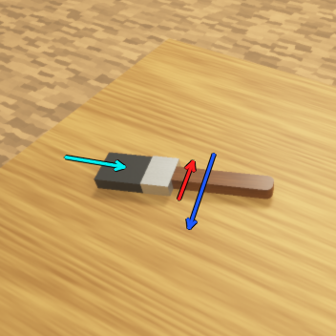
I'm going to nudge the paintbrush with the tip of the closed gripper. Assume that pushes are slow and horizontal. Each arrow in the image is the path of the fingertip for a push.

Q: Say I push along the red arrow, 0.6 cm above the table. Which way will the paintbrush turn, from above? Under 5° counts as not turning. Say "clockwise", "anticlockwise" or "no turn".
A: anticlockwise
